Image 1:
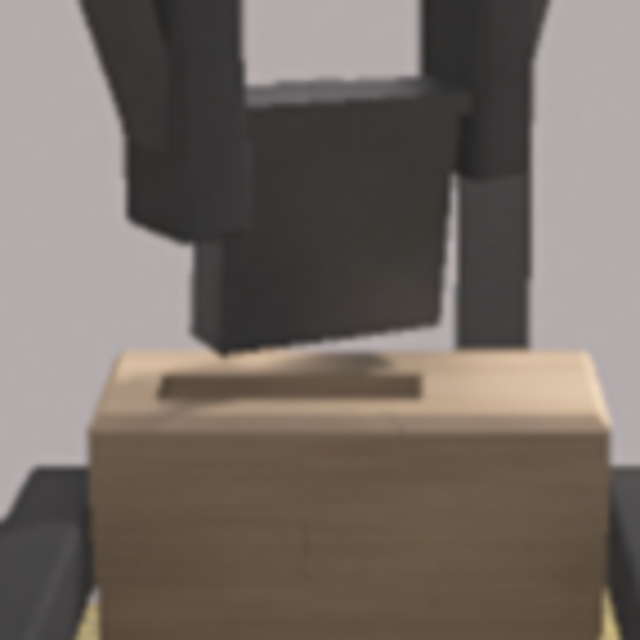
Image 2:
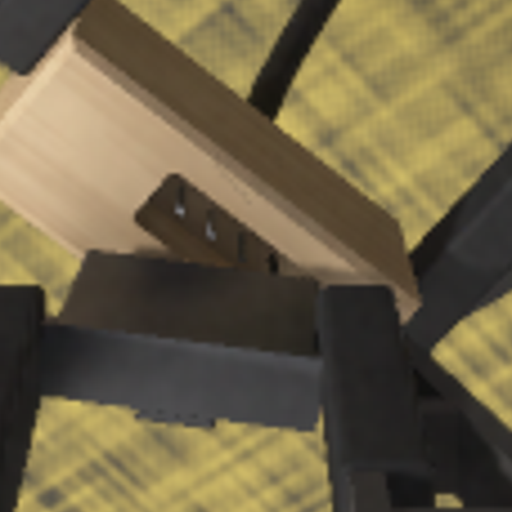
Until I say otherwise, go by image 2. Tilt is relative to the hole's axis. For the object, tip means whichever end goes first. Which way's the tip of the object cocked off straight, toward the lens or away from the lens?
Away

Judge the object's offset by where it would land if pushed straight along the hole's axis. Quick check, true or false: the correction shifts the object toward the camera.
True

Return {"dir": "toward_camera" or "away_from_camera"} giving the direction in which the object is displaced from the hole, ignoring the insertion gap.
{"dir": "away_from_camera"}

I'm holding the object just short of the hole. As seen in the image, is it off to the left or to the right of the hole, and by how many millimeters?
To the left, 4.5 mm

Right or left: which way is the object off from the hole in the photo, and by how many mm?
Left, 4.5 mm

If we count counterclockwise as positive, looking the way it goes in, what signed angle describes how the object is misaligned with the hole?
32.3°

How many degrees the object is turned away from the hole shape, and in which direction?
32.3° counterclockwise

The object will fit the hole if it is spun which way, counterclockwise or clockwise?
clockwise

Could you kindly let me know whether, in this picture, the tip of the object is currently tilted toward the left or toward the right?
The tip is tilted toward the right.

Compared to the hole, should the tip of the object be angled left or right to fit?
Left.

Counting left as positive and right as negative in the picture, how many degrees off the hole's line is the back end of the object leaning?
3.4°

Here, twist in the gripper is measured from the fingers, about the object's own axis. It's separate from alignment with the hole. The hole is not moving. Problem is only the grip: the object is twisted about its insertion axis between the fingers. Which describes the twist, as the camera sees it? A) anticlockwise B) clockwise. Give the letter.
B

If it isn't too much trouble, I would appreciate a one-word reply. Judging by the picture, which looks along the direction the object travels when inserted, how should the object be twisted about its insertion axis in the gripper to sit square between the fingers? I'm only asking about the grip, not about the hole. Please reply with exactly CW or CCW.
CCW

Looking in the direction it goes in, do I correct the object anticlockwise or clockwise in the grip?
anticlockwise
